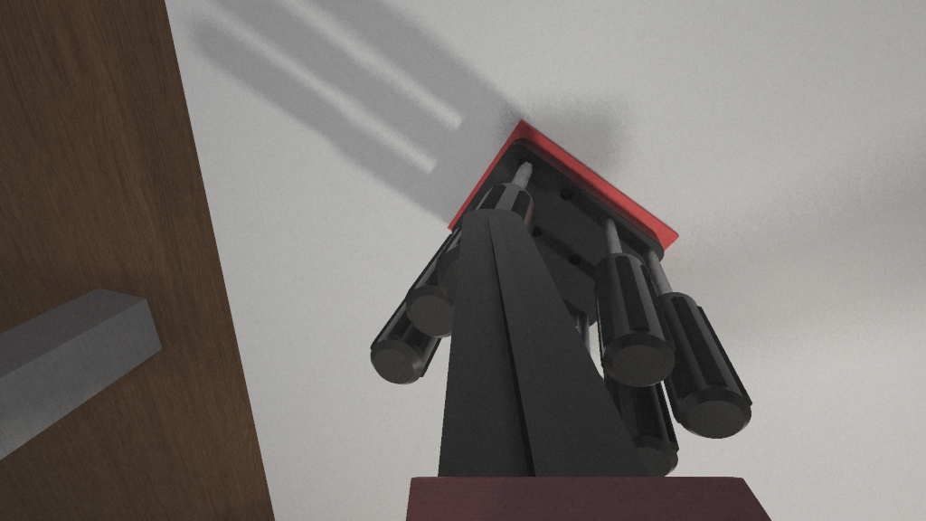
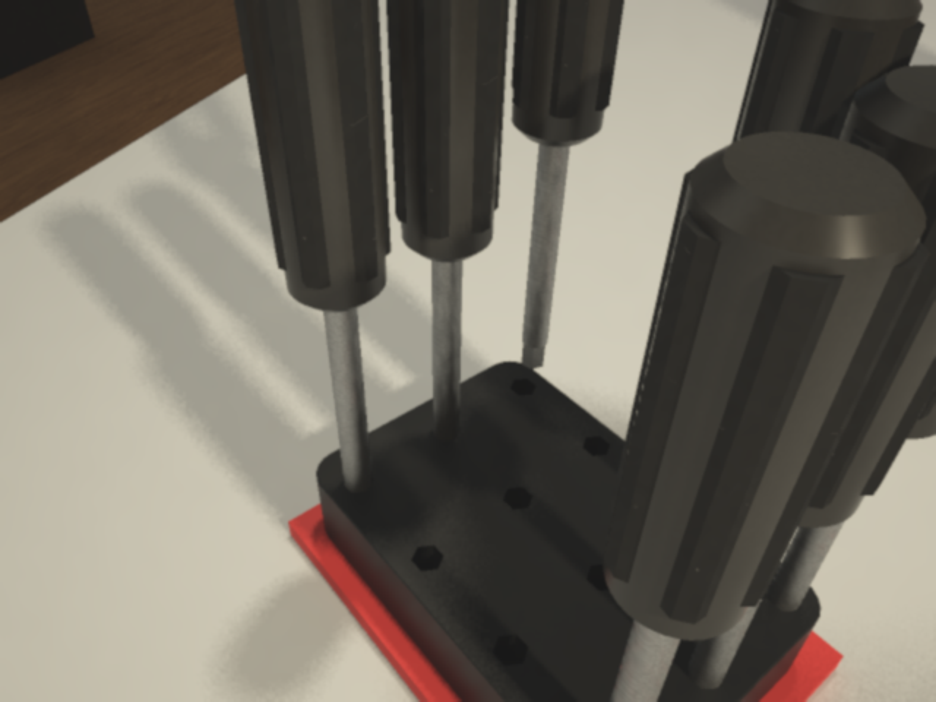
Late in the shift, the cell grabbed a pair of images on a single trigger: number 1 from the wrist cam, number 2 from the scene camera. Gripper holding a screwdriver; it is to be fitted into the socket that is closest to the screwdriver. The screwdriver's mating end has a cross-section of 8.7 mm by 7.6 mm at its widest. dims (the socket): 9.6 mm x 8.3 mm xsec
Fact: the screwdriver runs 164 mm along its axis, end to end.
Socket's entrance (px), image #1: (524, 163)
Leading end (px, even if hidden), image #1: (526, 168)
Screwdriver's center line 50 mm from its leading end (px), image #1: (517, 187)
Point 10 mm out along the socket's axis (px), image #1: (523, 167)
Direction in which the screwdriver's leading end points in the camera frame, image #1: [0.24, -0.42, 0.88]
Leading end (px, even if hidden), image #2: (532, 362)
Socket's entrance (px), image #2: (523, 387)
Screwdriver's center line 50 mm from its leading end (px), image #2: (544, 239)
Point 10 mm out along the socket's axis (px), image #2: (525, 366)
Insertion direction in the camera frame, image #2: [-0.02, 0.76, 0.65]
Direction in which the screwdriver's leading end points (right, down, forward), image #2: [-0.02, 0.76, 0.65]
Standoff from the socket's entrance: 12.5 mm
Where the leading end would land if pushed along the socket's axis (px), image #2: (529, 388)
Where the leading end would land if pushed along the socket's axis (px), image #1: (528, 164)
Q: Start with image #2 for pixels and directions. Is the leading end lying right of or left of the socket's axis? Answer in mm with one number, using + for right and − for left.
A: 2.4
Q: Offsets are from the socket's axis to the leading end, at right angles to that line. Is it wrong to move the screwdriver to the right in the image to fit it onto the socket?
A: Yes
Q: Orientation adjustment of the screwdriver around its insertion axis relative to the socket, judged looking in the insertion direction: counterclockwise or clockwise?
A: clockwise
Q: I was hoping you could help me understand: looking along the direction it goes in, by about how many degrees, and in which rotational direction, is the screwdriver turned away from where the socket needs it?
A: 12.0° counterclockwise
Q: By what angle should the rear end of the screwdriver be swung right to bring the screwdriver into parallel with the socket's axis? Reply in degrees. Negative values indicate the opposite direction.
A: 0.0
